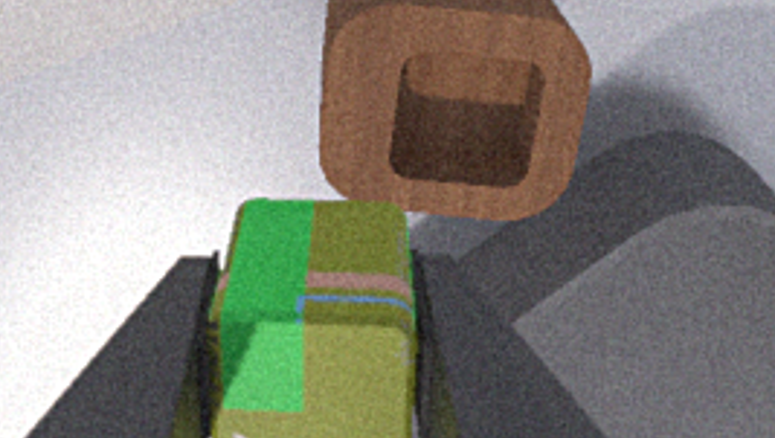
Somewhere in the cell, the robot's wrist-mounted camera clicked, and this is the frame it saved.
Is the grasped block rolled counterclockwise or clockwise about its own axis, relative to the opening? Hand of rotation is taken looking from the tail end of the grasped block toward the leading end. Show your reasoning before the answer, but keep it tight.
Across its leading end, its midline runs from (243, 265) to (398, 271)
Matched to the opening, that would run from (243, 259) to (398, 277)
So it's rolled about 5° counterclockwise
Answer: counterclockwise
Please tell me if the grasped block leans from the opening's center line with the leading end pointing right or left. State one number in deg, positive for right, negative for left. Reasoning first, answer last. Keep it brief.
Leading end at (320, 268)
20 mm back along its center line: (310, 395)
If it were straight, that would be at (317, 393)
The difference has a component of 7.1 px left
At about 10.02 px/mm, that's 7.1 / 10.02 = 0.7 mm
Its tail end leans asin(0.7 / 20) = 2° that way, so its leading end points right
Answer: 2
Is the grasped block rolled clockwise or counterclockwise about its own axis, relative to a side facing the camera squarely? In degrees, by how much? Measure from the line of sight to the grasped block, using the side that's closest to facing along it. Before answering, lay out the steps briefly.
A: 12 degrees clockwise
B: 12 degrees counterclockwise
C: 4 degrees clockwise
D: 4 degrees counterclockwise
Across its leading end, its midline runs from (243, 265) to (398, 271)
Square to the camera, that would run from (243, 261) to (398, 275)
So it's rolled about 4° counterclockwise
Answer: D
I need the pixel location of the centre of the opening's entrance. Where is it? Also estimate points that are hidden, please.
(465, 121)
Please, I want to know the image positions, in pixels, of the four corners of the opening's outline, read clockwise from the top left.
(403, 49), (549, 62), (524, 190), (386, 177)
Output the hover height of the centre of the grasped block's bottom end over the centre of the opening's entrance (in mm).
33.6
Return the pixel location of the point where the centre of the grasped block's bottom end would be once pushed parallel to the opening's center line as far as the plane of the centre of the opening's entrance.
(324, 134)
